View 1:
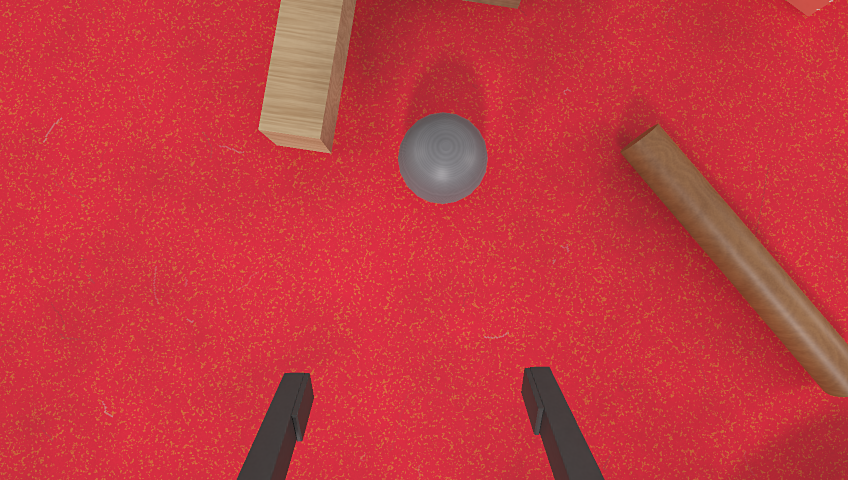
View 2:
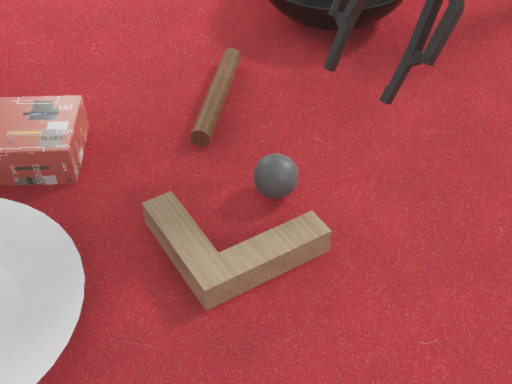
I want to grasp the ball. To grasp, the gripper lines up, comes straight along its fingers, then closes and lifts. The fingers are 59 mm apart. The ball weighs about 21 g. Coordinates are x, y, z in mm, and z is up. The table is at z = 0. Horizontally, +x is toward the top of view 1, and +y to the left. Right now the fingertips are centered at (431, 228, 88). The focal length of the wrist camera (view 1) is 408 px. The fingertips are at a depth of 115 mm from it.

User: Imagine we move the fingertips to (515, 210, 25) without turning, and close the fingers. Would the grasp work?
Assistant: Yes

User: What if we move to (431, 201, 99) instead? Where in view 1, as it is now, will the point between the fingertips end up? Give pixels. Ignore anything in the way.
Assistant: (524, 394)

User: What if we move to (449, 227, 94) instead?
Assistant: (423, 320)

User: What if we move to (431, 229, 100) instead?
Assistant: (416, 396)
